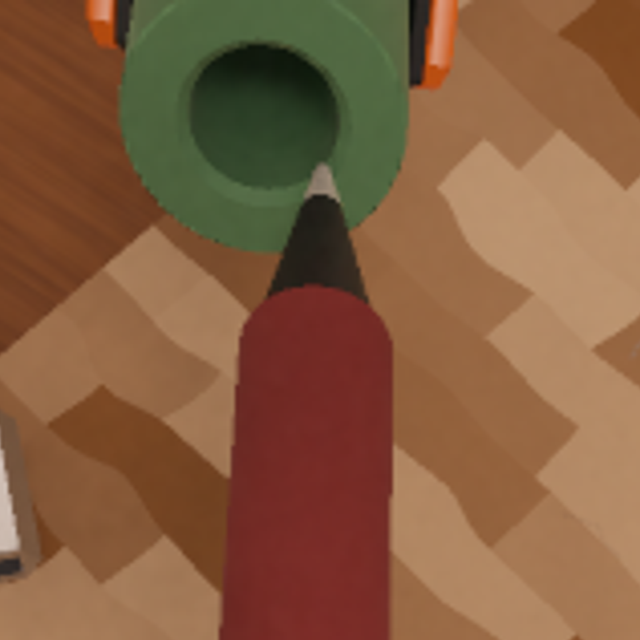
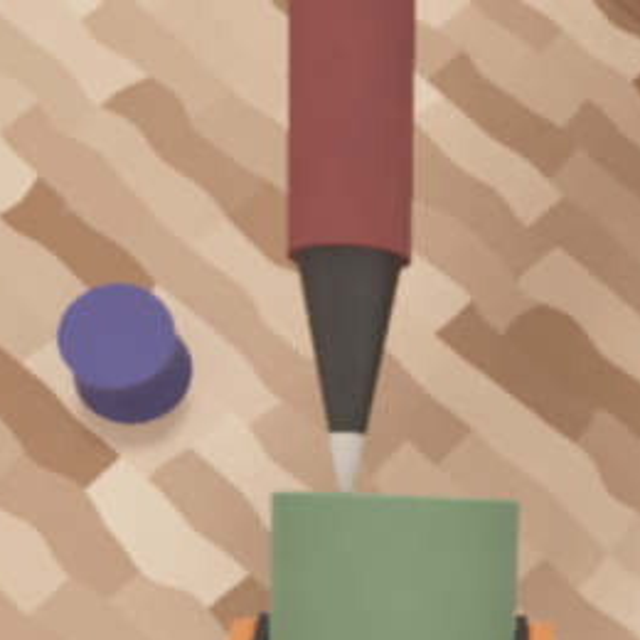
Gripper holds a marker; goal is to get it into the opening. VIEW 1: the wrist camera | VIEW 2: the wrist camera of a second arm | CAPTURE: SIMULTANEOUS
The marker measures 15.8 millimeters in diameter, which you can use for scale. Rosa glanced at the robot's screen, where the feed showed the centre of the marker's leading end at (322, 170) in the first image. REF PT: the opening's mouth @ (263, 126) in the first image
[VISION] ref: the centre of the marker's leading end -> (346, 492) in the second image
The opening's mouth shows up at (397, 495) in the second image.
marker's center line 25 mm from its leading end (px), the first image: (317, 323)
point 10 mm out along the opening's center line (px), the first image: (259, 182)
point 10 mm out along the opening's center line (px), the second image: (399, 414)
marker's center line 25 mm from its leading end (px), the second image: (349, 294)
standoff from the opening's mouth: 0.2 mm
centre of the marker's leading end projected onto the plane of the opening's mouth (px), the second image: (346, 494)
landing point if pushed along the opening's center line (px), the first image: (322, 169)
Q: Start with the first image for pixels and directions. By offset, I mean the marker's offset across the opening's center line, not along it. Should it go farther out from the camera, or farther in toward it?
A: Farther in toward the camera, 4.2 mm.
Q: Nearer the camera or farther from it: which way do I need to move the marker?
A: Nearer the camera.
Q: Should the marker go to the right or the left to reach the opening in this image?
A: The left
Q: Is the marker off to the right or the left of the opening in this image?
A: The right
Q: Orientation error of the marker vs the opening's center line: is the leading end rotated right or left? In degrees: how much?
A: 1° left
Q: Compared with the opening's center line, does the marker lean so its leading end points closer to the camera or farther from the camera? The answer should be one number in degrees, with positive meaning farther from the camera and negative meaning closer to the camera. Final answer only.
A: -2
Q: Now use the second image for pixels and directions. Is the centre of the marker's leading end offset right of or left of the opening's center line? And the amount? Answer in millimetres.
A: 6.4 mm left
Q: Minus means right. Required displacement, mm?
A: -6.4 mm
